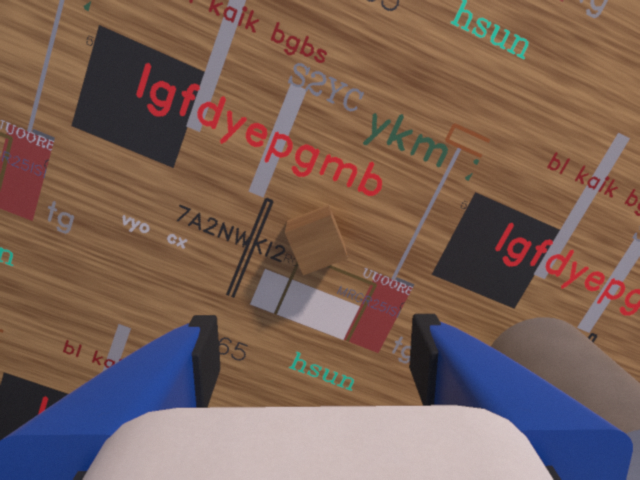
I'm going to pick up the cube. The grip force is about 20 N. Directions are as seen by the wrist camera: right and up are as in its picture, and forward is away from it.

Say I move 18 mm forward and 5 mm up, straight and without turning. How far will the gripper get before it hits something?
All the way

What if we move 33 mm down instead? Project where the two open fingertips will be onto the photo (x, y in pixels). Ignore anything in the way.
(219, 442) and (410, 440)

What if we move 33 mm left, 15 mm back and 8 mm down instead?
(97, 379) and (310, 378)

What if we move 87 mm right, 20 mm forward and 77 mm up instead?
(465, 124) and (633, 124)
